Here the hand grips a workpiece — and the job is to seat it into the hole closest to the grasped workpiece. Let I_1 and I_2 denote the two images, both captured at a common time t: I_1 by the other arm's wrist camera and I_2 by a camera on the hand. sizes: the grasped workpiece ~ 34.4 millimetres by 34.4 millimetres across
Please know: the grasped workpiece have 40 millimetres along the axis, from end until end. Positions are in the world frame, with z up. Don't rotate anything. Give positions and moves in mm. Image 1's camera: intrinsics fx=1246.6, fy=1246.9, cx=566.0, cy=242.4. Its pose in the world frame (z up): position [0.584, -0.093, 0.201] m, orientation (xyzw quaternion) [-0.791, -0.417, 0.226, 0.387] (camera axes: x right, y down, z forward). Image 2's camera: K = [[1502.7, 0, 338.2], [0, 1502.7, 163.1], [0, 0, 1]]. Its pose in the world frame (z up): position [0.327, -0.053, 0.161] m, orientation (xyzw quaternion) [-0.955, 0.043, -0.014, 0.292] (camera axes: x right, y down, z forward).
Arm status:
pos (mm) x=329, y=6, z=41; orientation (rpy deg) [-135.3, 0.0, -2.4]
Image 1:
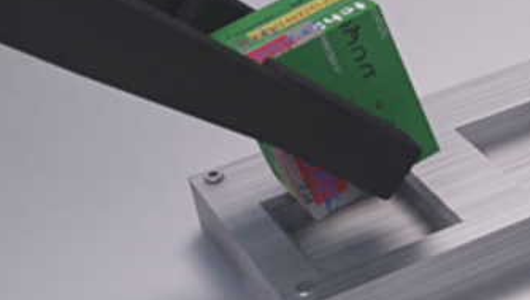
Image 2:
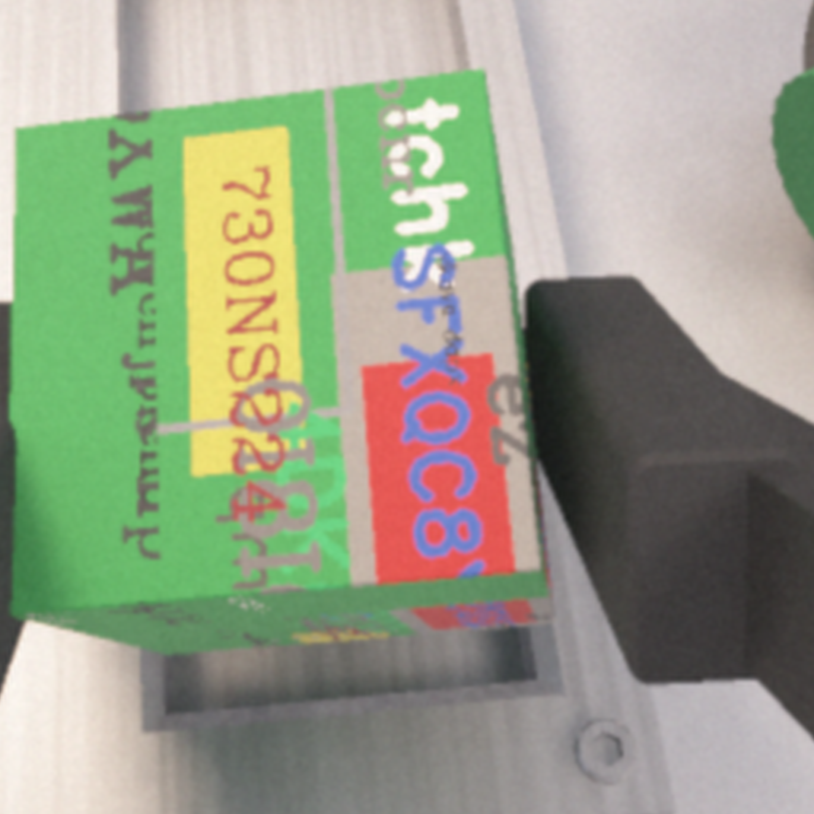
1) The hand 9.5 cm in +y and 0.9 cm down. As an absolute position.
x=329, y=101, z=32
